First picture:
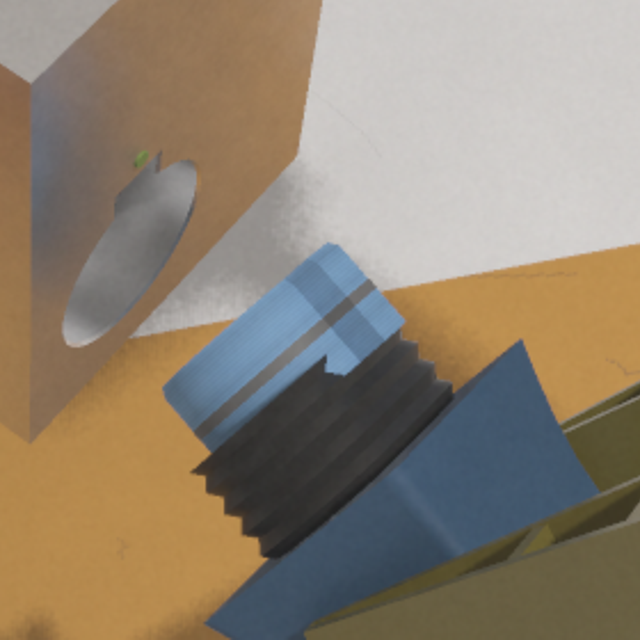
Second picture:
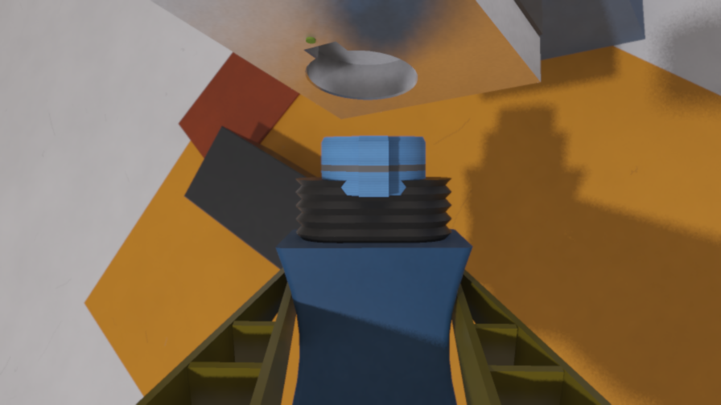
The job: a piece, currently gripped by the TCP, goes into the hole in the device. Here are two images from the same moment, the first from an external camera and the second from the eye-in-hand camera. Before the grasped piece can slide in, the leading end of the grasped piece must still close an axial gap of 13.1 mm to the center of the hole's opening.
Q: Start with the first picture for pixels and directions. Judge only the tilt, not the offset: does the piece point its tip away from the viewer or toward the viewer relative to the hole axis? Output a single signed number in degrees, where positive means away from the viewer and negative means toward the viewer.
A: -13
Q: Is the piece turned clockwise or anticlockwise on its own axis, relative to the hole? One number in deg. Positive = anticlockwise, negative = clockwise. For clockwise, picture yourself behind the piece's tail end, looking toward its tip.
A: -31
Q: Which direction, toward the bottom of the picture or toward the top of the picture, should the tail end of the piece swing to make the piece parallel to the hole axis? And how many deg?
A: up, 15 degrees
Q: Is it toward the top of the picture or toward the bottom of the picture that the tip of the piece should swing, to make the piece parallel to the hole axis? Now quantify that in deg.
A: down, 15 degrees
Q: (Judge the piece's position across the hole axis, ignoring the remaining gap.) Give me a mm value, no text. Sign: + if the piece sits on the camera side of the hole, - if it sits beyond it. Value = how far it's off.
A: -4
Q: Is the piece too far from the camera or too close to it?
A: Too far from the camera, by 4 mm.
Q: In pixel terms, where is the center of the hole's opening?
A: (133, 253)
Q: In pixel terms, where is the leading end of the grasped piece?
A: (235, 324)
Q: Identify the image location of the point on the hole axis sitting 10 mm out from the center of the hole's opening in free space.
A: (205, 303)
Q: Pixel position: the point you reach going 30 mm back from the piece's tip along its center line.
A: (417, 535)
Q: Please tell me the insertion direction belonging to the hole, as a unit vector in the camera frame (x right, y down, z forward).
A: [-0.78, -0.52, 0.34]
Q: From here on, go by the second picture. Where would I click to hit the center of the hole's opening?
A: (361, 77)
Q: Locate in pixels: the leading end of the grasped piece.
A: (373, 137)
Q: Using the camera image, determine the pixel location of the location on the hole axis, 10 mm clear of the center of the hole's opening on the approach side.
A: (358, 119)
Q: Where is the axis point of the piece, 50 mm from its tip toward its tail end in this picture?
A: (374, 364)
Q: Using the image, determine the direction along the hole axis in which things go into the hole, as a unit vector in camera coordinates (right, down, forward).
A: [0.05, -0.96, 0.27]
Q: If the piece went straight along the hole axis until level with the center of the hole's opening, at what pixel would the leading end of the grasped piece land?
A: (376, 81)
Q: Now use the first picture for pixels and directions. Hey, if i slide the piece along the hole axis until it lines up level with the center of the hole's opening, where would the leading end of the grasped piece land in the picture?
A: (142, 259)
